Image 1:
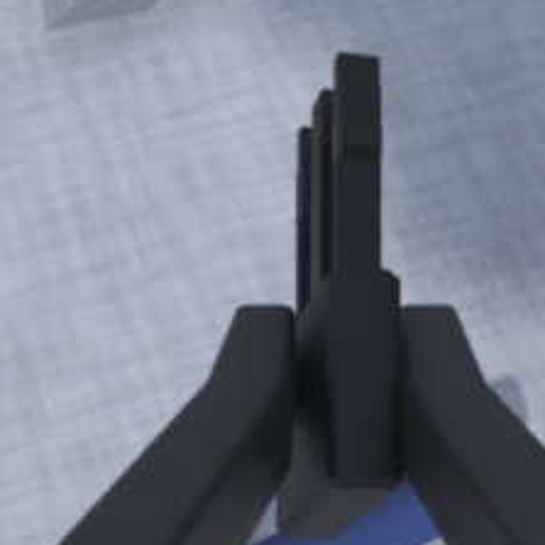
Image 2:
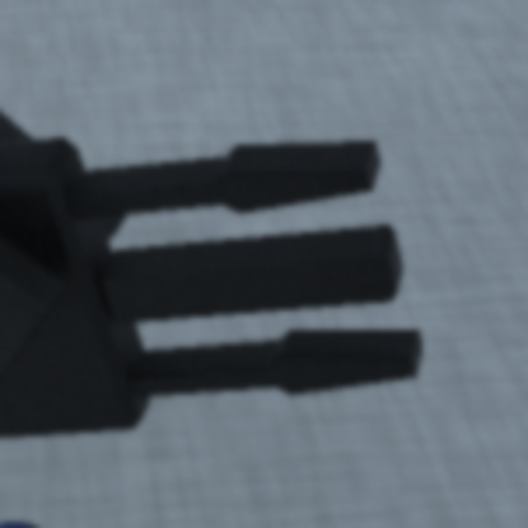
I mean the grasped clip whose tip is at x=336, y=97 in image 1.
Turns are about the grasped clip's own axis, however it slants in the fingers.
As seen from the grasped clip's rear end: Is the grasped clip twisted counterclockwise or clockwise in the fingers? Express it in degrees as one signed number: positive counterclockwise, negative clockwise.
-14
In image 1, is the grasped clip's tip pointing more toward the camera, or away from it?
Away
